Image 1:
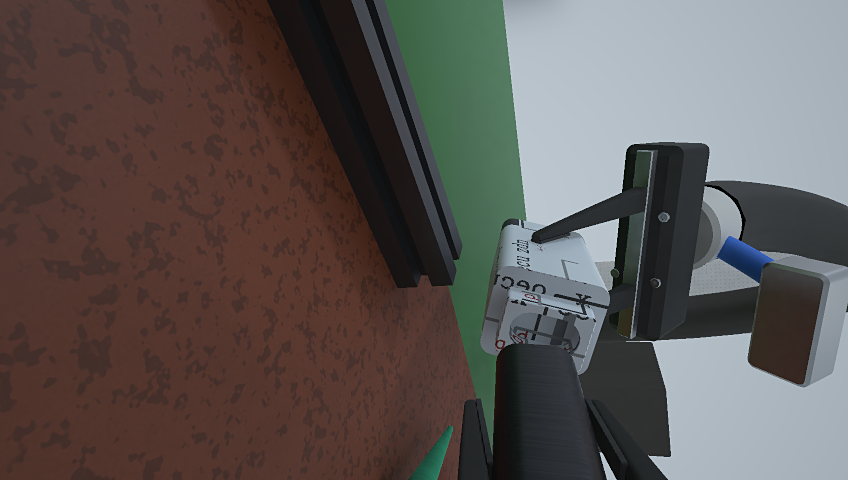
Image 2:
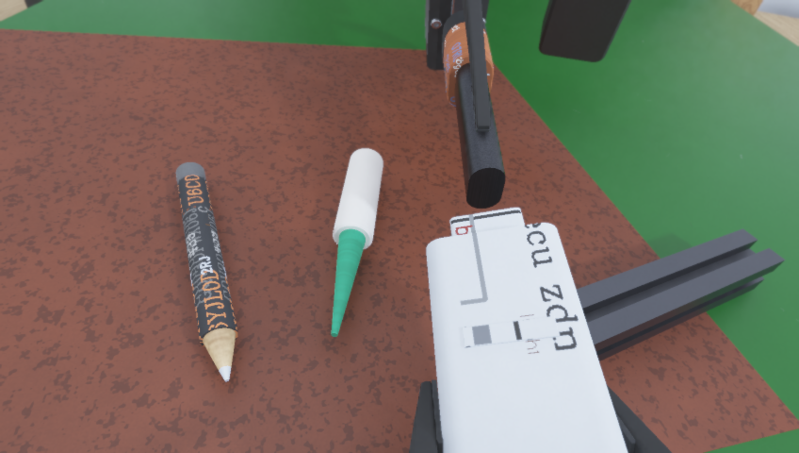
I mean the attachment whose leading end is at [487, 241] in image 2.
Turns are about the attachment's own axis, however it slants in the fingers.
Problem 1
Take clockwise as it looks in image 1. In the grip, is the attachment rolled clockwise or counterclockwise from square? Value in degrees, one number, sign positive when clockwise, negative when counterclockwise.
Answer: 11
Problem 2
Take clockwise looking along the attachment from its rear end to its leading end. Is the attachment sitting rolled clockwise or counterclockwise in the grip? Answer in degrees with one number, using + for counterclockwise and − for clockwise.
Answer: 11
